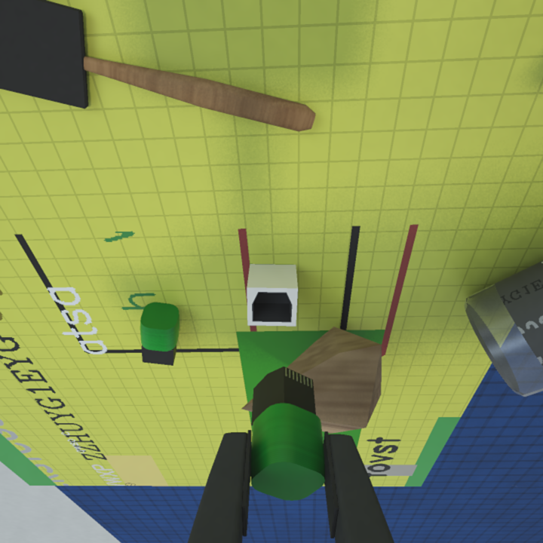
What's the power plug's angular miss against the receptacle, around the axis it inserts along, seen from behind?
32 degrees clockwise

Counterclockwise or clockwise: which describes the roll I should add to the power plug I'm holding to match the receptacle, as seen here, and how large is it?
Counterclockwise, 32°.

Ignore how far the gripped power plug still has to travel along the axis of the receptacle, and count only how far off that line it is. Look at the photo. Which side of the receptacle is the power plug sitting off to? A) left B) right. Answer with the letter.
B

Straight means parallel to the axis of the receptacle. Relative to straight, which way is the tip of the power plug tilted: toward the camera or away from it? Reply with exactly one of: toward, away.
toward

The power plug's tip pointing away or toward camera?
toward

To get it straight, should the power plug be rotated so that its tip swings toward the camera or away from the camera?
Away from the camera
